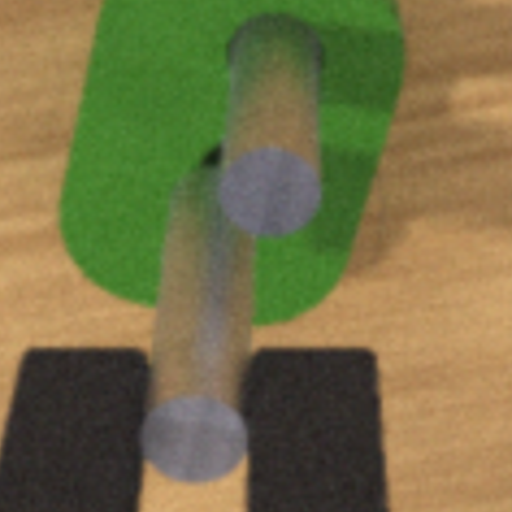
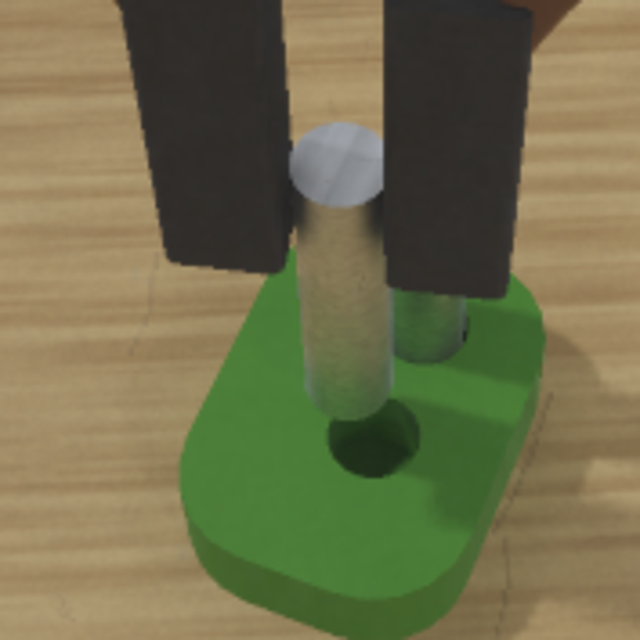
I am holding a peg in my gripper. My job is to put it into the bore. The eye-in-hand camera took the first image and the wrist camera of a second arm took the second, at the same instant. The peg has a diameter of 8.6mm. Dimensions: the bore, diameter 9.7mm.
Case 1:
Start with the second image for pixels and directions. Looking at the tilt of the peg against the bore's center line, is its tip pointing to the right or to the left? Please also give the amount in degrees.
0°

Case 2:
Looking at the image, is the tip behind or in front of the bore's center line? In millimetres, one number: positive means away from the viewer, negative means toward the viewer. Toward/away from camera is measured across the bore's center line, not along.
1.9

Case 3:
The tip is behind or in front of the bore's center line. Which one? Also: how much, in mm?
behind, 1.9 mm
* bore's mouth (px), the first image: (242, 180)
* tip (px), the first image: (213, 205)
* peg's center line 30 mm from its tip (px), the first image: (199, 374)
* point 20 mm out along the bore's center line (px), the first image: (235, 276)
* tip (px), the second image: (348, 382)
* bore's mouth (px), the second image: (373, 435)
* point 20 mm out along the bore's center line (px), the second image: (371, 340)
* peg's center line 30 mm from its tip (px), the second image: (342, 223)
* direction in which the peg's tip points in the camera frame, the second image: [0.02, 0.54, 0.84]
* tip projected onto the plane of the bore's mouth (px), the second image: (350, 420)
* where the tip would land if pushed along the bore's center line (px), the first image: (216, 167)
